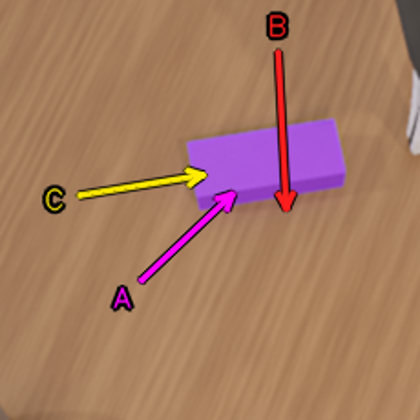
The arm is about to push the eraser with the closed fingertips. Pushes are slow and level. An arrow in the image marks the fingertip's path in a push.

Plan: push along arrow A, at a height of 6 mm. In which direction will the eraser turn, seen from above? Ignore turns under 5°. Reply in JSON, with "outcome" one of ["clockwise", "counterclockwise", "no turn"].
{"outcome": "clockwise"}
